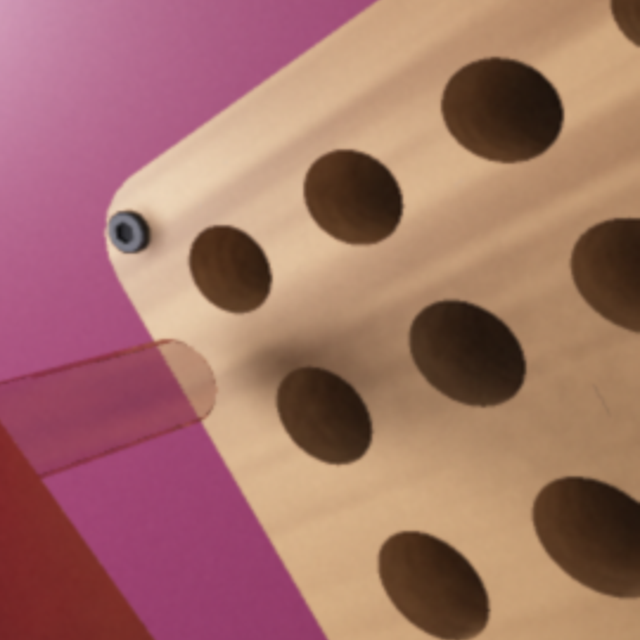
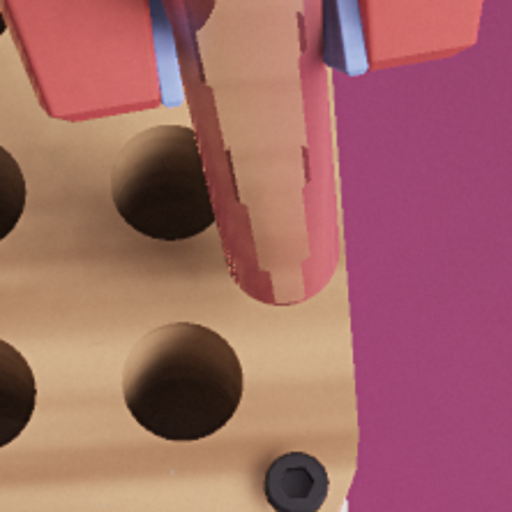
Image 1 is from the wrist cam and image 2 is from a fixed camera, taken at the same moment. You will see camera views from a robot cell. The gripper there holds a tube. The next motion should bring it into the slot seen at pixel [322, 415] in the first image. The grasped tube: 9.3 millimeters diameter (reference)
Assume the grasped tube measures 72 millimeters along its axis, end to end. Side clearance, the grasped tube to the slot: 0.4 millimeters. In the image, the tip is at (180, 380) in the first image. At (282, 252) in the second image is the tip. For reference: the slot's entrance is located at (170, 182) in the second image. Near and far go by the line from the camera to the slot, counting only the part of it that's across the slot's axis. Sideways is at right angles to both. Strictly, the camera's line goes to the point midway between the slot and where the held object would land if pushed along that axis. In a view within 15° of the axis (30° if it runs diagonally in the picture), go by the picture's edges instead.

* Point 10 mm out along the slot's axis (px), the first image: (273, 436)
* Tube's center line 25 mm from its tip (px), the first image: (49, 420)
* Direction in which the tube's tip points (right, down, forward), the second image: [0.05, 0.17, 0.98]
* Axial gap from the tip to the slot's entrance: 0.007 m
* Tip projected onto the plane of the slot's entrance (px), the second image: (279, 277)
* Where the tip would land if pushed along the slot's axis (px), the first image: (216, 367)
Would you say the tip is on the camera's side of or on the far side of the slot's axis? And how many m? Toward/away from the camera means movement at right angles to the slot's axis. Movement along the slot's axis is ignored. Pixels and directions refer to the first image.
Far side, 0.009 m
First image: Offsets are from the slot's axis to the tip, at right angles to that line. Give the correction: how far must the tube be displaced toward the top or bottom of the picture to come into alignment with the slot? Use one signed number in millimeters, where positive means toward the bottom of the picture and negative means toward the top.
+8 mm
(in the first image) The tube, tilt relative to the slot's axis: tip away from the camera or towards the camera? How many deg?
Away, 4.9 degrees
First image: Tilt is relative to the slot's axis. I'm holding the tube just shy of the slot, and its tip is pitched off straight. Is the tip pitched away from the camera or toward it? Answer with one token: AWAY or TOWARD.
AWAY
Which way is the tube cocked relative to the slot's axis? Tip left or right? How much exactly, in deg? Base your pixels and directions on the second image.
Right, 4.9 degrees
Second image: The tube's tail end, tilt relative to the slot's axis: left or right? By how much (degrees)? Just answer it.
Left, 4.9 degrees
